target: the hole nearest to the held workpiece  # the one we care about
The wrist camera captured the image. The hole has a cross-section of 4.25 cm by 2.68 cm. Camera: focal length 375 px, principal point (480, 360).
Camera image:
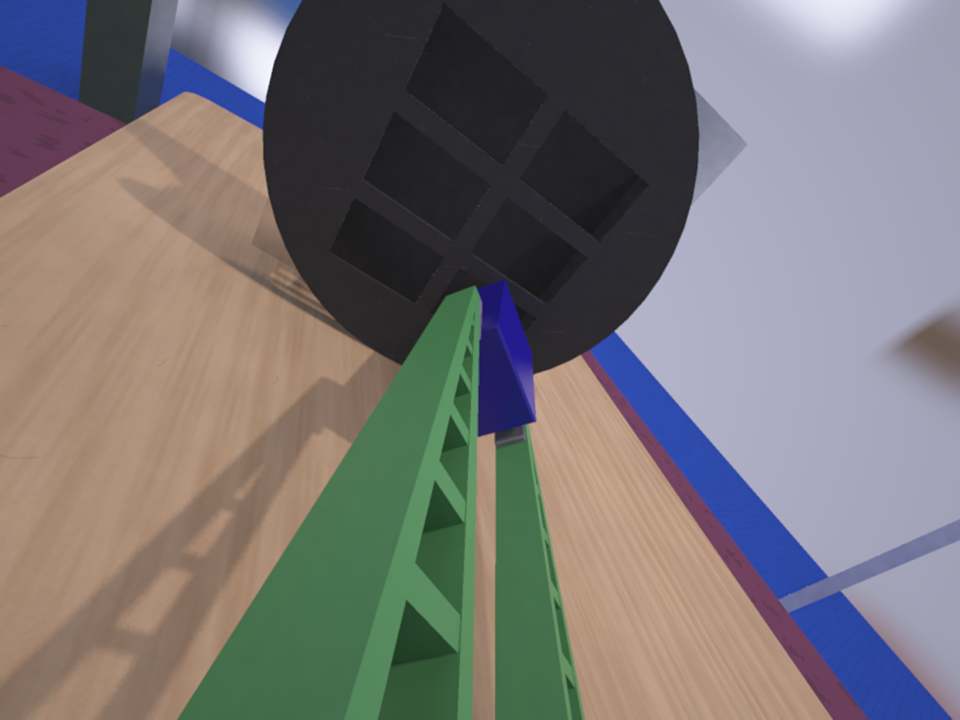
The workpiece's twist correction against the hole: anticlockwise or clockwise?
The twist correction is anticlockwise.
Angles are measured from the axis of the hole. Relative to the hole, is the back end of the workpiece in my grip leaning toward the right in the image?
No
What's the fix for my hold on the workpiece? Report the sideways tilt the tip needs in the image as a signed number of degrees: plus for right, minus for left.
-4°
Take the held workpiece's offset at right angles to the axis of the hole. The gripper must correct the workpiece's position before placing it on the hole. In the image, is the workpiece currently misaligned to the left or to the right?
To the right
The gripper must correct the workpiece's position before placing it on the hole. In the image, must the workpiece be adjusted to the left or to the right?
To the left
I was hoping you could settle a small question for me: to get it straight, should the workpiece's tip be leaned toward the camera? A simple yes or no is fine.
Yes
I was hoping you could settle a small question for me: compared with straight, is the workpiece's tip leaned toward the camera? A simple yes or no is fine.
No
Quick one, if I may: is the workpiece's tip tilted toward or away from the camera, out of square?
Away
